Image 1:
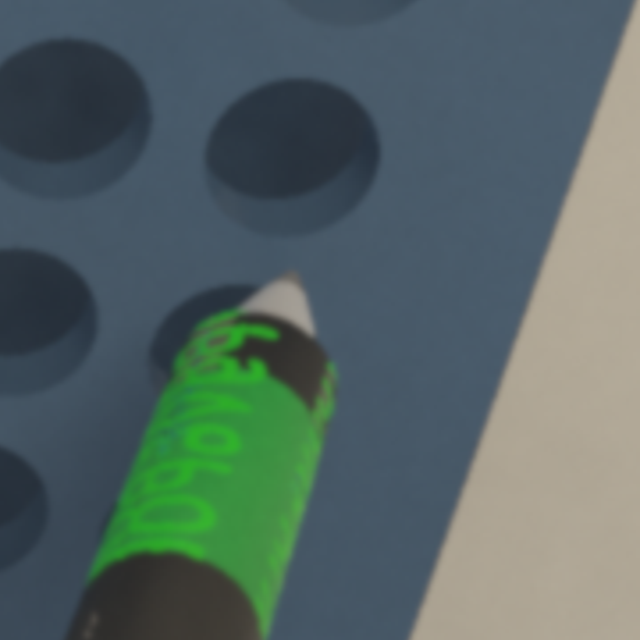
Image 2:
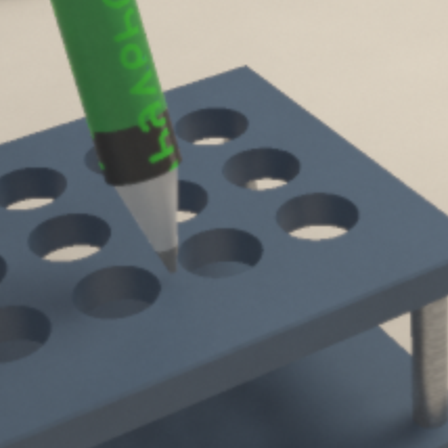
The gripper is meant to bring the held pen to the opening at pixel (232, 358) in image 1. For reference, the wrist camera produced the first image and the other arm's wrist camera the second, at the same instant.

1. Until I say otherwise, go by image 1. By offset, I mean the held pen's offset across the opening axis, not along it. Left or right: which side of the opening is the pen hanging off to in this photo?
right
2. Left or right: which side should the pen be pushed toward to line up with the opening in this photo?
left
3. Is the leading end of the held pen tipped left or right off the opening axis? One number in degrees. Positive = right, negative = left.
16
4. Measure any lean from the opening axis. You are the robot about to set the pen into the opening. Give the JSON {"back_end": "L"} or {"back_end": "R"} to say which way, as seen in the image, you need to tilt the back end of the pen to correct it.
{"back_end": "R"}
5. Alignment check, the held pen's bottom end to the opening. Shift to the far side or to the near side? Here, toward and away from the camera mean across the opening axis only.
far side
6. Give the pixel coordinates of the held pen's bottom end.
[291, 277]
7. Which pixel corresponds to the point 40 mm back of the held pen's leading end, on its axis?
[170, 625]
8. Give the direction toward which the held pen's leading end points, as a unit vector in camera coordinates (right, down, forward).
[0.29, -0.50, 0.82]
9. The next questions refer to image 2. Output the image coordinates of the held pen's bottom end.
[173, 271]
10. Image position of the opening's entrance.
[116, 291]
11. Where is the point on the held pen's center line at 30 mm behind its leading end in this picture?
[106, 46]
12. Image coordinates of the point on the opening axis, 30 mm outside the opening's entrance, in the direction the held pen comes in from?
[88, 79]
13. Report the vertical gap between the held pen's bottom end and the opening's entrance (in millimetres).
1.2 mm
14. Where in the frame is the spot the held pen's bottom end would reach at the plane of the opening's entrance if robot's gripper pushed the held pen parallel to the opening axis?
[174, 279]
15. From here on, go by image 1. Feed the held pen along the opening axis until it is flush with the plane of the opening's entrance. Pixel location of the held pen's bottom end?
[289, 268]
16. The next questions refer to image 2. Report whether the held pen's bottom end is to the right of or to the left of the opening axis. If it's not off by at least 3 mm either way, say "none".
right
